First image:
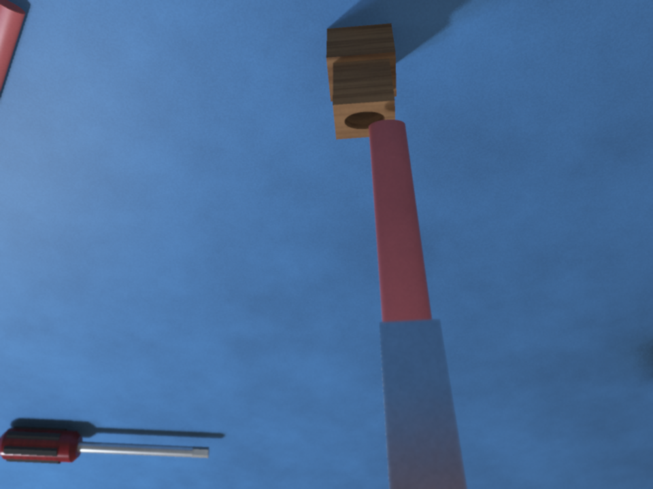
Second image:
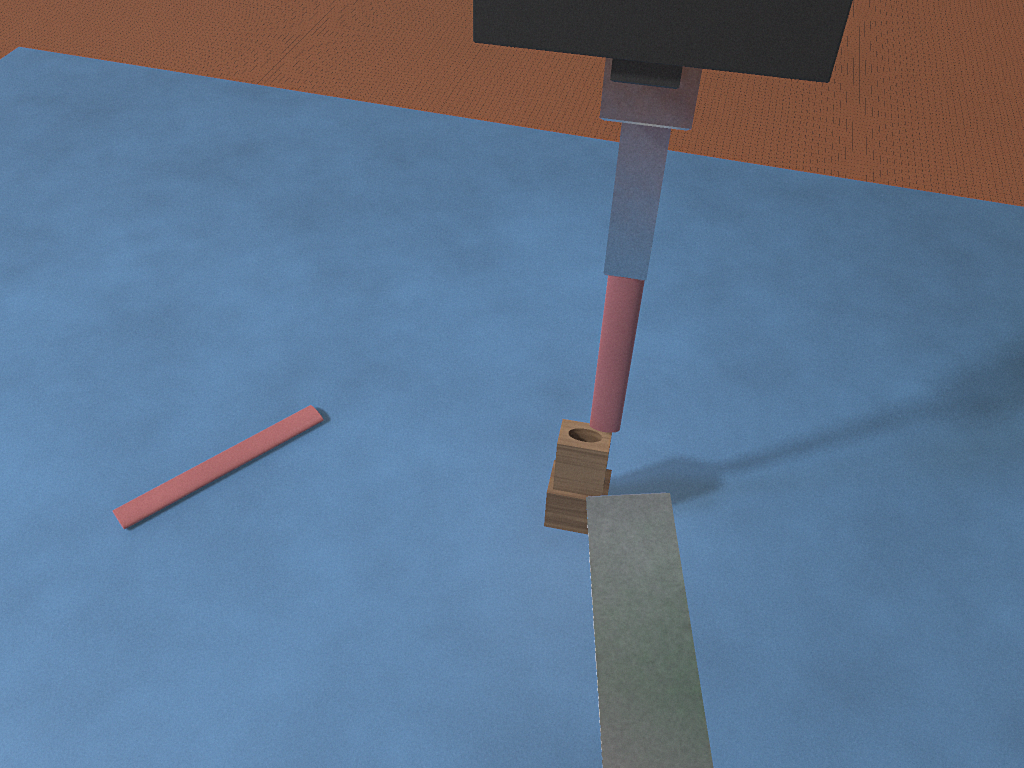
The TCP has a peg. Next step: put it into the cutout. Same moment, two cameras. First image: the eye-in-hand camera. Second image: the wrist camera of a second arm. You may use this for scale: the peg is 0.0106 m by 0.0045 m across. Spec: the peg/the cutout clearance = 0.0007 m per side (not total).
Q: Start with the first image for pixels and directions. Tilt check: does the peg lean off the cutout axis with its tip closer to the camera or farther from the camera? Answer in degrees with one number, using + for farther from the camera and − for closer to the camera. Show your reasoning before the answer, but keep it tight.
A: If it were straight, the peg would be seen about 33° from end-on
It's seen about 36° from end-on
Its rear end leans 36 - 33 = 3° farther from the camera, so its tip points closer to the camera
=> -3

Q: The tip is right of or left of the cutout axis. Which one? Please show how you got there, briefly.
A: Tip at (386, 125), cutout at (364, 120)
Gap along the axis ≈ 4.8 mm
Pushed straight in, it lands at (385, 116)
Its miss has a component of 21.5 px right
Scale that way ≈ 3.4 px/mm
Offset = 21.5 / 3.4 = 6.3 mm
=> right

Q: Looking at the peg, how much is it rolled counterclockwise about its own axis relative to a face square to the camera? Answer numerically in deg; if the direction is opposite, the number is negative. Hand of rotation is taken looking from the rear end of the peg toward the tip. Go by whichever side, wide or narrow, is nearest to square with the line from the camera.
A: -3

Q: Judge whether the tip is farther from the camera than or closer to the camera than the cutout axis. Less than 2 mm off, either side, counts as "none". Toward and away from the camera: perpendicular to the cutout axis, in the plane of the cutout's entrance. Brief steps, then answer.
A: The first image: tip at (386, 125), cutout at (364, 120)
The second image: tip at (604, 427), cutout at (585, 435)
Let g be the gap along the axis, d the offset away from the first image's camera, and s the offset to the right in the first image
s ≈ 6.3 mm
In the first image it looks 1.9 mm out along the axis: 0.53 g + 0.85 d - 0.03 s = 1.9
In the second image it looks 3.5 mm out along the axis: 0.66 g - 0.75 d - 0.02 s = 3.5
Solving: g = 4.9 mm, d = -0.6 mm
=> none

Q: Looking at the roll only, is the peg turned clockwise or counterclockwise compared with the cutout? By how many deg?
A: 0°
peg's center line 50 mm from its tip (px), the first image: (400, 252)
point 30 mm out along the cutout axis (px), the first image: (368, 182)
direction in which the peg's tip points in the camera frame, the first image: [0.00, -0.73, 0.69]
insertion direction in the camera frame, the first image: [0.01, -0.68, 0.73]
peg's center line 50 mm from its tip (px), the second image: (619, 325)
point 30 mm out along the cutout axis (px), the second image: (592, 375)
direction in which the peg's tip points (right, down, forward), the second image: [-0.01, 0.65, 0.76]
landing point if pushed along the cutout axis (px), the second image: (603, 436)

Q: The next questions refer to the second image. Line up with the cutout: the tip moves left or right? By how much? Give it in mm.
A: left, 6.3 mm

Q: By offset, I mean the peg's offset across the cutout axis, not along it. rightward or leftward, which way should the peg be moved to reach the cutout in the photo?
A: leftward

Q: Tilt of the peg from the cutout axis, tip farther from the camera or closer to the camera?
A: farther

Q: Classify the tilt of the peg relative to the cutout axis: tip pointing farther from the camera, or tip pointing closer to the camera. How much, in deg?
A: farther, 3°
